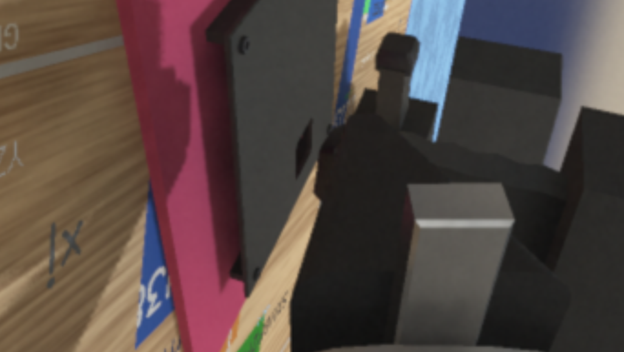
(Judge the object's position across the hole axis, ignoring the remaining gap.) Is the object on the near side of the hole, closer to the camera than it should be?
Yes
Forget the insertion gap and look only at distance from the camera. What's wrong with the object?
Too close to the camera.
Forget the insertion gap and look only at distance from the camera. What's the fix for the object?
Move it away from the camera.
